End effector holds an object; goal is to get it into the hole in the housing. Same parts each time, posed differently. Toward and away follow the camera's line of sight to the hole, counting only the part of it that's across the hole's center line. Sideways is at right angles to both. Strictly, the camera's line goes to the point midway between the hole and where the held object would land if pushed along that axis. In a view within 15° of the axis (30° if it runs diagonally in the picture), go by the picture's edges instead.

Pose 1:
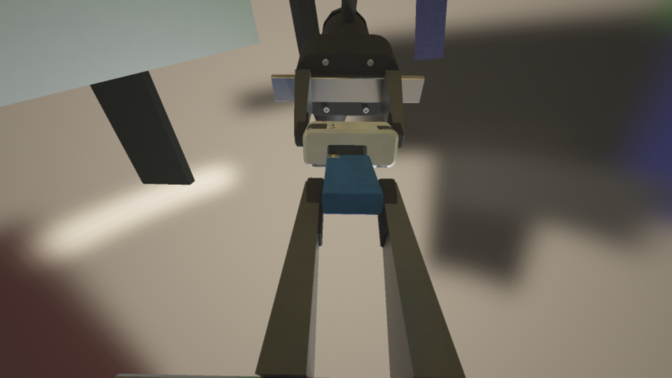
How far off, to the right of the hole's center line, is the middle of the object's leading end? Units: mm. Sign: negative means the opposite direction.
0.0
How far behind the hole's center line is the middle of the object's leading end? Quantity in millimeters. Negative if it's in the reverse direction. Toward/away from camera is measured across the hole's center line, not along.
0.0
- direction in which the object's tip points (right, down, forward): [0.01, -0.39, 0.92]
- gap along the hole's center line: 18.1 mm

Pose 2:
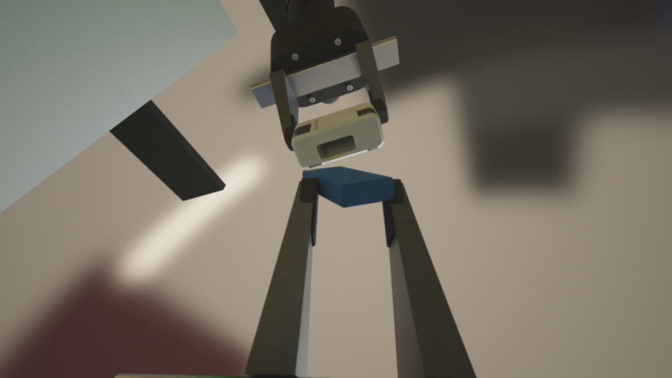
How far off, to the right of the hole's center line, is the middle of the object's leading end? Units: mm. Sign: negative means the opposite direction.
-7.8
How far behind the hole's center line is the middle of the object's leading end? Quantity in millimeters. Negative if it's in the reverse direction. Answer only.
3.4
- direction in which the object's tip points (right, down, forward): [-0.38, -0.16, 0.91]
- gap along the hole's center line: 30.1 mm

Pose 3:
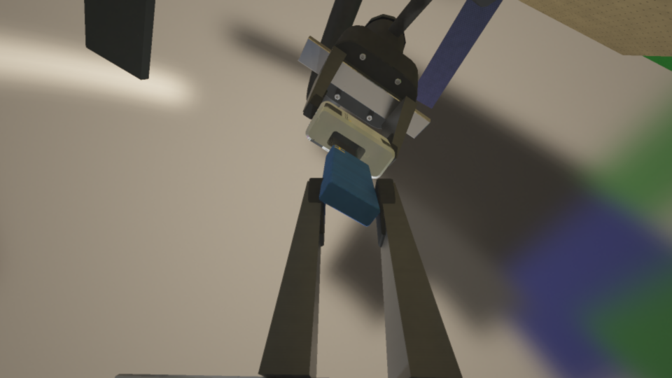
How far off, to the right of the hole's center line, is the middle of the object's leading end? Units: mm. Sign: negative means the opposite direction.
0.3
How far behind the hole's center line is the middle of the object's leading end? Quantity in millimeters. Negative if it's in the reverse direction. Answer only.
0.2
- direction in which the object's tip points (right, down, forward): [0.03, -0.42, 0.91]
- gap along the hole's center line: 26.5 mm

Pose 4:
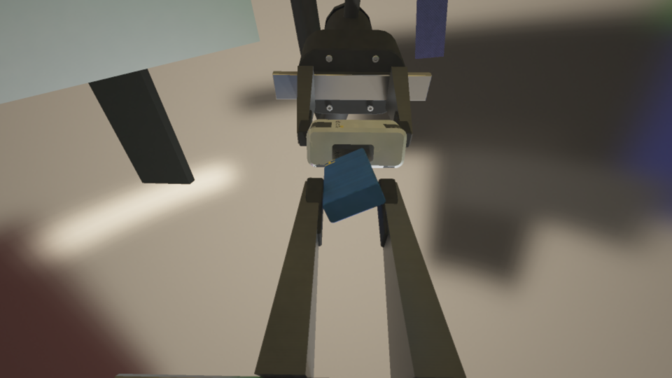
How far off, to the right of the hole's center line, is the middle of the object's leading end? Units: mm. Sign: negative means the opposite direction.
-4.0
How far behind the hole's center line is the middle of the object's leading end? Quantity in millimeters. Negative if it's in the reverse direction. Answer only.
1.6
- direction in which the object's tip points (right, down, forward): [-0.02, -0.39, 0.92]
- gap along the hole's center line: 11.1 mm

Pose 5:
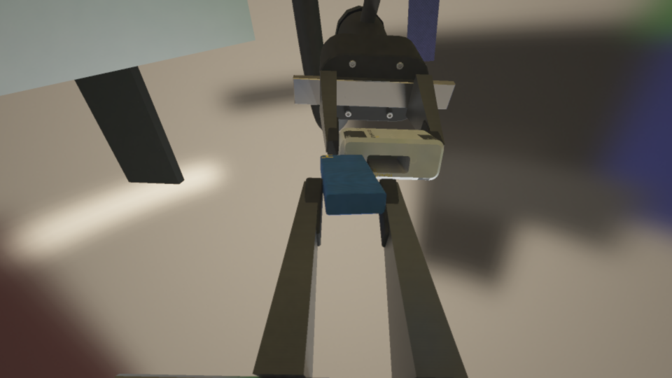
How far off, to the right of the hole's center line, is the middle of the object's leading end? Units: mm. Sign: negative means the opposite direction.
-22.0
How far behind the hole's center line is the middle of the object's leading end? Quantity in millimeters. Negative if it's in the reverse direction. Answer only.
-11.2
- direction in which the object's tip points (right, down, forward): [-0.08, -0.40, 0.91]
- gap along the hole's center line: 3.0 mm

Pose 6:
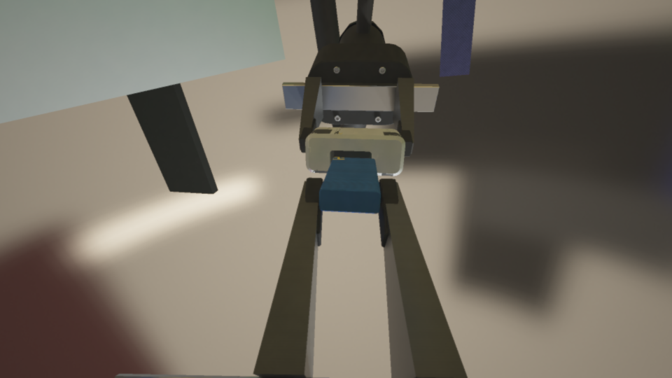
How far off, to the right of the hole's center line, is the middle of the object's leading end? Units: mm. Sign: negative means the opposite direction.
1.9
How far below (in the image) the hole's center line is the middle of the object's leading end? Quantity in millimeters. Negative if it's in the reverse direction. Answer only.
0.8
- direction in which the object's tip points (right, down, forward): [0.10, -0.34, 0.93]
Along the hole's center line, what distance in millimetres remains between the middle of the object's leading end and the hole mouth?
Hard to tell when looking along the axis: roughly 8 to 24 mm. A look from the side would settle it.

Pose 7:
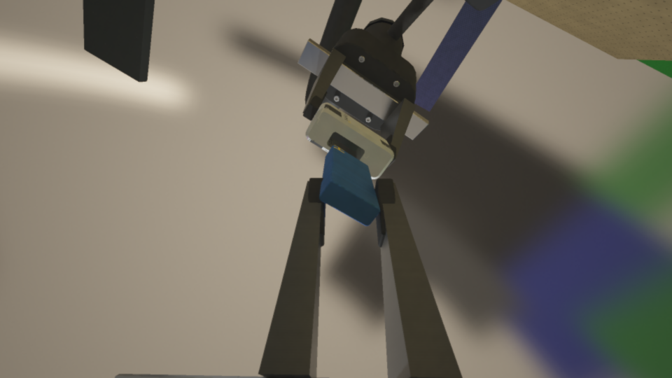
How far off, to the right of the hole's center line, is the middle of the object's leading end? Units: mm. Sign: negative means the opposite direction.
0.1
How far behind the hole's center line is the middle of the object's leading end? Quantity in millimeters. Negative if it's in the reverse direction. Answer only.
-0.3
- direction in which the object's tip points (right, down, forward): [0.02, -0.41, 0.91]
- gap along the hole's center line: 28.0 mm

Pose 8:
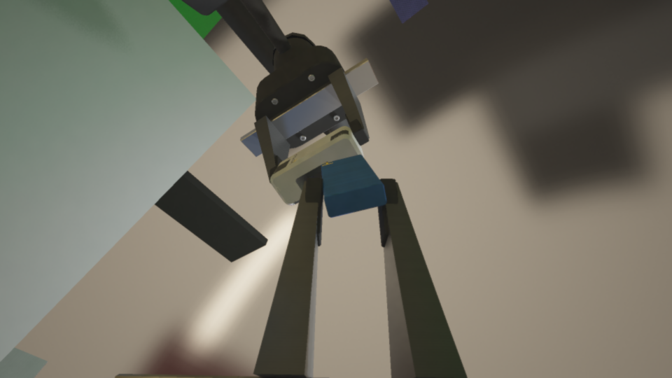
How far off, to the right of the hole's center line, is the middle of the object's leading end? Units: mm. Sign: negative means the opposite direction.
13.9
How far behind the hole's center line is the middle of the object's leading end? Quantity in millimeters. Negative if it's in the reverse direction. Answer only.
-11.7
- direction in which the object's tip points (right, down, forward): [-0.06, -0.33, 0.94]
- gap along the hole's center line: 11.6 mm
